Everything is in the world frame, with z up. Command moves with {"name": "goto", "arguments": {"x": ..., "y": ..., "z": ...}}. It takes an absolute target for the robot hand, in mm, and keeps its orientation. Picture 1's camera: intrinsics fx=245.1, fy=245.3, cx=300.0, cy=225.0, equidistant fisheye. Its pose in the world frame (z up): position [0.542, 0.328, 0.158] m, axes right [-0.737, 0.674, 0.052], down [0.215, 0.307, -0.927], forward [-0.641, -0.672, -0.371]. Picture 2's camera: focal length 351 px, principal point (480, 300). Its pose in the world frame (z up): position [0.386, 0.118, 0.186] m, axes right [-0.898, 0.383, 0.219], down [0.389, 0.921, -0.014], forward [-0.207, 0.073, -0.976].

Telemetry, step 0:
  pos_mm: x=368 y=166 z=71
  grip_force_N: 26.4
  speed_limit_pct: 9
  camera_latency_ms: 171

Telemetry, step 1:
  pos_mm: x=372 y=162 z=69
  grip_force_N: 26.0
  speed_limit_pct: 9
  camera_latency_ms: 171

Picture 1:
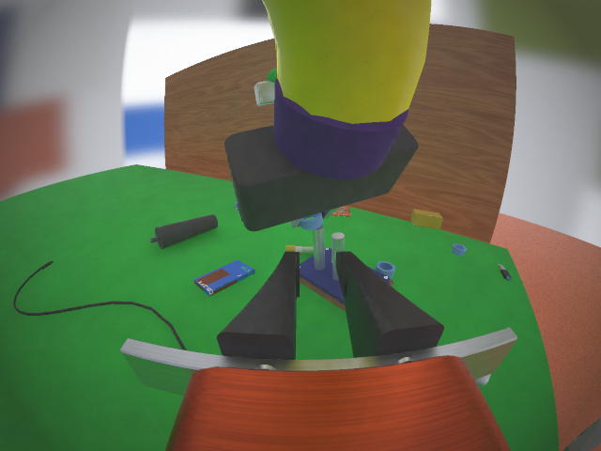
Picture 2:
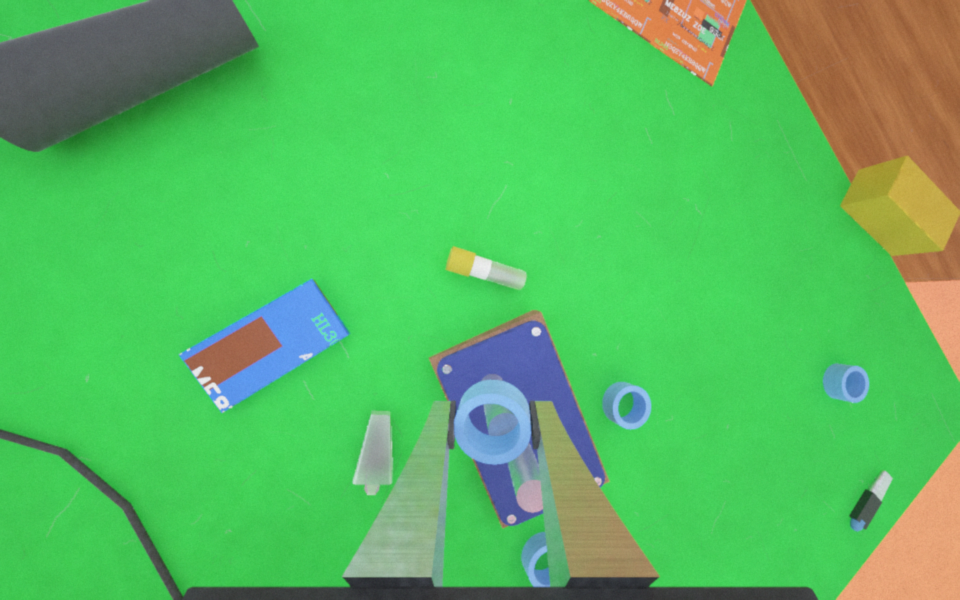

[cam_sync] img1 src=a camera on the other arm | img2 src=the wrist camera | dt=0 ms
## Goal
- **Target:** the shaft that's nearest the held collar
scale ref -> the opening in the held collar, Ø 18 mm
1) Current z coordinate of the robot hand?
69 mm

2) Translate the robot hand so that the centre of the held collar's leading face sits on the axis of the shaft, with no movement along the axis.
{"name": "goto", "arguments": {"x": 371, "y": 170, "z": 69}}

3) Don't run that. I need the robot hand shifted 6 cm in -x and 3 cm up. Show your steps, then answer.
Now at x=372 y=162 z=69
Move by x=-60 y=0 z=30
x: 372 - 60 = 312
y: 162 + 0 = 162
z: 69 + 30 = 99
Answer: {"name": "goto", "arguments": {"x": 312, "y": 162, "z": 99}}
